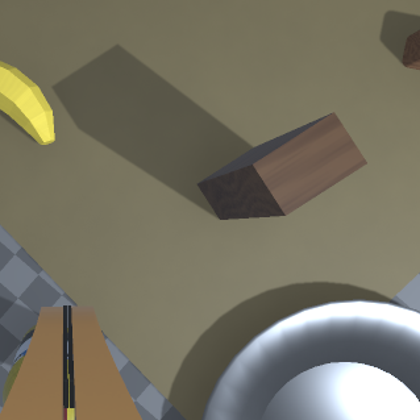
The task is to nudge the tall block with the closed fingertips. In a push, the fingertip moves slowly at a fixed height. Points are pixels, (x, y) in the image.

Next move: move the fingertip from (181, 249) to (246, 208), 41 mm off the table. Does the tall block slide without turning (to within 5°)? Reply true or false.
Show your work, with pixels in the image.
In the image, it goes mostly right.
The center of mass is at (267, 175). Projected to the push's height, it's at (261, 177).
The push's line passes below the center of mass.
Pushing right, below the center of mass, turns it counterclockwise.
Answer: false
